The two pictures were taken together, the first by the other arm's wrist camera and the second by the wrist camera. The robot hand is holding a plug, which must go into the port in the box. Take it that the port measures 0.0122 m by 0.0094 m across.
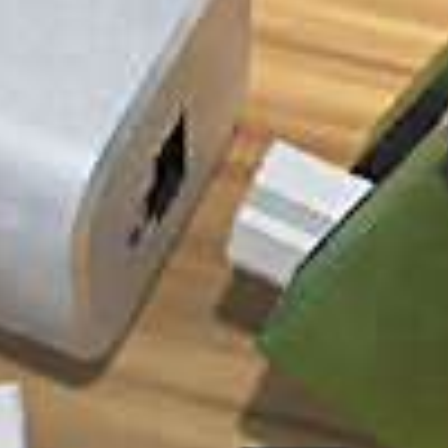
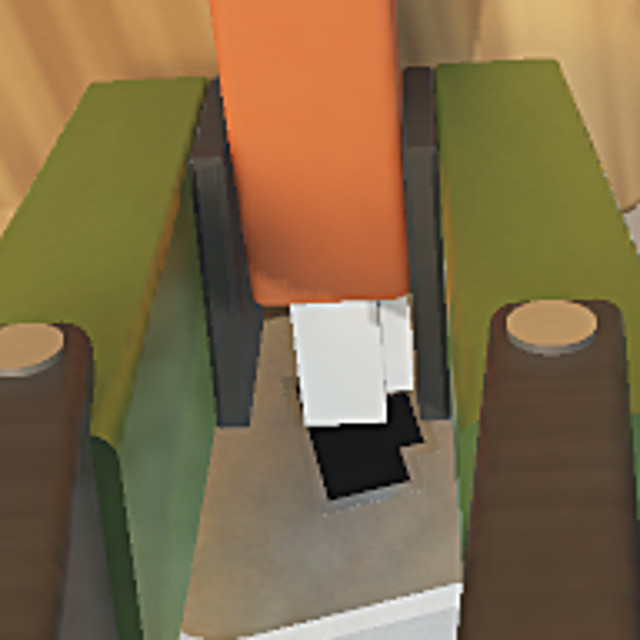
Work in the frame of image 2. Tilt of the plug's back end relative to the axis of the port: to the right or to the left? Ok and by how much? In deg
Left, 1°

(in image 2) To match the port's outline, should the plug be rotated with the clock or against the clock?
against

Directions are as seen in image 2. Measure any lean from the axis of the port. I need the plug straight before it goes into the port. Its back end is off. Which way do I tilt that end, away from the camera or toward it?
Toward the camera.

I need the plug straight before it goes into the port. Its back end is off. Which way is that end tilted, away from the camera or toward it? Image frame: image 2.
Away from the camera.

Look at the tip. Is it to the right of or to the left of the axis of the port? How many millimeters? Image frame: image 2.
0.0 mm

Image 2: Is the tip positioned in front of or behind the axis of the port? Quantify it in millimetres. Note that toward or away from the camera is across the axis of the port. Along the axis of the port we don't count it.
Behind, 0.1 mm
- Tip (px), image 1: [249, 200]
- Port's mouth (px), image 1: [170, 169]
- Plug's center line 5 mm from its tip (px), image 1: [295, 222]
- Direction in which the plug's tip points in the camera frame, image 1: [-0.89, -0.41, 0.19]
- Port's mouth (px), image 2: [351, 432]
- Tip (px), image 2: [346, 372]
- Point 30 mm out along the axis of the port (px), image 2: [334, 204]
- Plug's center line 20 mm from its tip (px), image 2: [327, 190]
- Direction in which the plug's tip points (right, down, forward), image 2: [0.08, 0.80, 0.59]
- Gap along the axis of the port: 8.6 mm
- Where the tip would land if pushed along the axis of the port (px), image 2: [351, 430]
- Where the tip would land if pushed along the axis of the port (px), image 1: [170, 170]

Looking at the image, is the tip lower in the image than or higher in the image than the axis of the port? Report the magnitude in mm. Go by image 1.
Lower, 0.1 mm

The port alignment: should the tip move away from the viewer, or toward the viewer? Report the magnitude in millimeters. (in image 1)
Toward, 0.1 mm
